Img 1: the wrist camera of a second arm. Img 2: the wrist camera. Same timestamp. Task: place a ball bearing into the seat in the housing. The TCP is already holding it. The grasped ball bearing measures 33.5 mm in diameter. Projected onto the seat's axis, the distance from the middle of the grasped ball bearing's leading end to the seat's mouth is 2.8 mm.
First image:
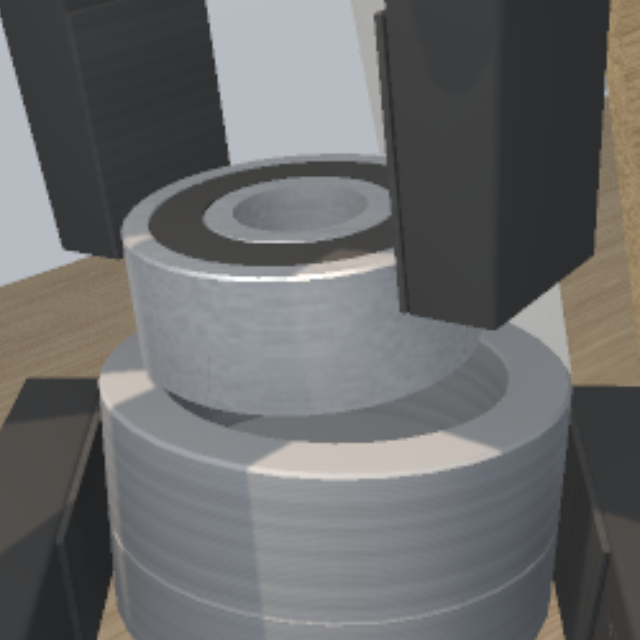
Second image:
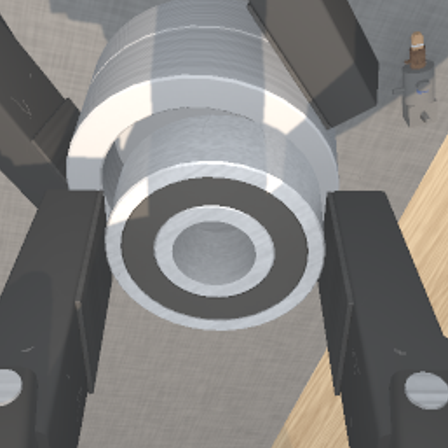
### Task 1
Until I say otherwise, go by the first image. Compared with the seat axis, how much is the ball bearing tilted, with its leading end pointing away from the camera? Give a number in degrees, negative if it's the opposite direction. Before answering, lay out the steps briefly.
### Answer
Leading end at (310, 330)
10 mm back along its center line: (302, 235)
If it were straight, that would be at (310, 232)
The difference has a component of 2.5 px nearer to the camera
At about 2.94 px/mm, that's 2.5 / 2.94 = 0.9 mm
Its back end leans asin(0.9 / 10) = 5° that way, so its leading end points further from the camera
So: 5
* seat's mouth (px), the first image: (335, 364)
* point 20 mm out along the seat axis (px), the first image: (338, 162)
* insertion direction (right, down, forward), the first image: [-0.01, 0.92, 0.39]
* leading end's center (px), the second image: (218, 203)
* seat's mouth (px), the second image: (201, 190)
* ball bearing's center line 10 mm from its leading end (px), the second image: (214, 242)
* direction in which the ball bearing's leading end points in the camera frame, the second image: [0.06, -0.59, 0.81]
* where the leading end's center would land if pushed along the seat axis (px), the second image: (219, 191)
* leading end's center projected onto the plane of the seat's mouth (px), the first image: (310, 356)
